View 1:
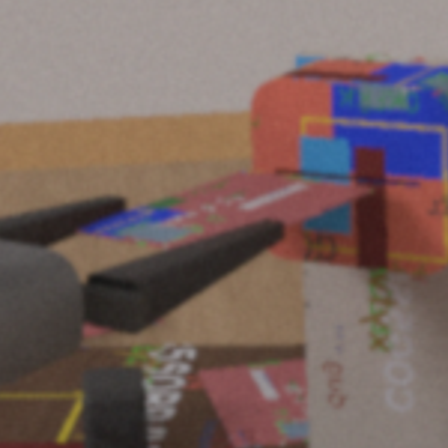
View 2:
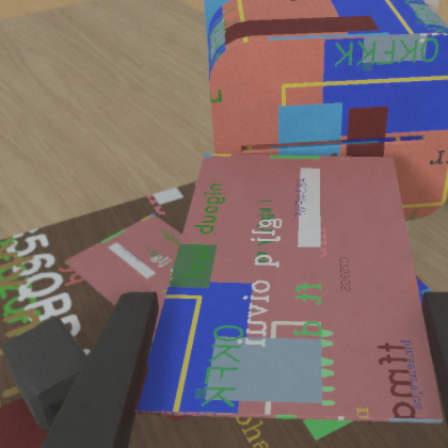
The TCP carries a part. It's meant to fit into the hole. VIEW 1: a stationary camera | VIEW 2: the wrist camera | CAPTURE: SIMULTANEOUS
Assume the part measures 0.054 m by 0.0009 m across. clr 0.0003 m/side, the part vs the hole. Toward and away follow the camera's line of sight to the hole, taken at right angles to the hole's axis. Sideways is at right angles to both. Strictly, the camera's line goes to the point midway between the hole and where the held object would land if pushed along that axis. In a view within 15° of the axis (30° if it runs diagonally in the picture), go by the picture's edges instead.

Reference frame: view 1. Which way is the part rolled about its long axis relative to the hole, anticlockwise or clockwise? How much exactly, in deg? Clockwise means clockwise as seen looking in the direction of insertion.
0.0°

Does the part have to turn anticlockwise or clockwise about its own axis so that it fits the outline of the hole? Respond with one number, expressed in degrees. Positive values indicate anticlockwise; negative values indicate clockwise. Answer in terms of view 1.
0.0

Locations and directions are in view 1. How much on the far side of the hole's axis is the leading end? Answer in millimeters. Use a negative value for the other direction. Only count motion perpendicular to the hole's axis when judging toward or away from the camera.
10

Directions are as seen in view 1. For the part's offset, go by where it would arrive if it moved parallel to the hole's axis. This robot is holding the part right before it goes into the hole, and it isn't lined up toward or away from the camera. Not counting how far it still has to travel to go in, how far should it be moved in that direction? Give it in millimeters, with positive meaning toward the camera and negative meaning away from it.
+10 mm

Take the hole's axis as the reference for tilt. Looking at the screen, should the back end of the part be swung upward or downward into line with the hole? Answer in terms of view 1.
downward

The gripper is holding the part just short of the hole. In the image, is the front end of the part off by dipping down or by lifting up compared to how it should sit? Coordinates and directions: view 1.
down

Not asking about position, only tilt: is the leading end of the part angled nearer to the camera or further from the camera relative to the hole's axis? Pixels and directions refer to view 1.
nearer

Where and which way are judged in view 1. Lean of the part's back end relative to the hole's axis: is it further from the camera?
yes
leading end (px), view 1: x=307, y=180
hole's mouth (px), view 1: x=345, y=178
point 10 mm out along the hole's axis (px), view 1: x=332, y=185
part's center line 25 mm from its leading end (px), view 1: x=263, y=197
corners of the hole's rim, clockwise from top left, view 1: x=275, y=170, x=417, y=183, x=417, y=187, x=275, y=174
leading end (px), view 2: x=298, y=156
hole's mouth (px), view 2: x=334, y=143
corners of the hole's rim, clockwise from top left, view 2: x=245, y=147, x=422, y=136, x=421, y=140, x=245, y=151
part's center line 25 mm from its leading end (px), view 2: x=296, y=208
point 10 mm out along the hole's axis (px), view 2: x=340, y=162
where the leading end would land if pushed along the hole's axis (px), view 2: x=296, y=146
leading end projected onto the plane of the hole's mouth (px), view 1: x=314, y=176

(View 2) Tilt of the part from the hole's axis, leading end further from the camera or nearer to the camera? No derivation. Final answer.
further

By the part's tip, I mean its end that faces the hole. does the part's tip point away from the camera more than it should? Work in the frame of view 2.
yes
